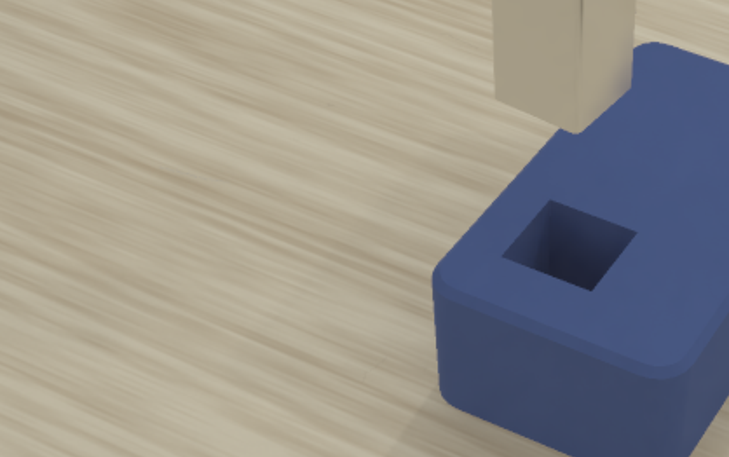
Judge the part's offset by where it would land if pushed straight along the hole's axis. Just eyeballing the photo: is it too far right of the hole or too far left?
It's too far left.
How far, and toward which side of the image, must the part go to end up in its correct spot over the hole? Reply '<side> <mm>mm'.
right 2mm
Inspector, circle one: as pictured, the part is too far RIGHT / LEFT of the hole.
Left
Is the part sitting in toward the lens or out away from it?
out
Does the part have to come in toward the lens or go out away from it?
in
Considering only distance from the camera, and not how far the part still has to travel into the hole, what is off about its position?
It is too far from the camera
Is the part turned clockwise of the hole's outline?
Yes.
